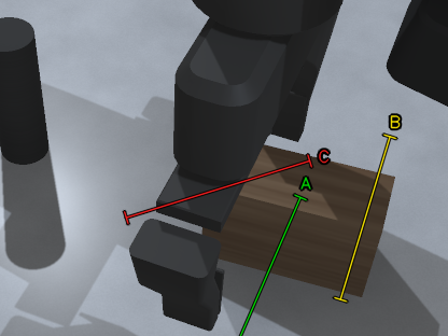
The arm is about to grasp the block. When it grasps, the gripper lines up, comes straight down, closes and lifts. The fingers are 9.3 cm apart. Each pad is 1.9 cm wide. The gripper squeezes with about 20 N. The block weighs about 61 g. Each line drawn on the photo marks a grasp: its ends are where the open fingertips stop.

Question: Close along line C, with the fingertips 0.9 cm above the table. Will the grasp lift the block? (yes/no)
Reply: no
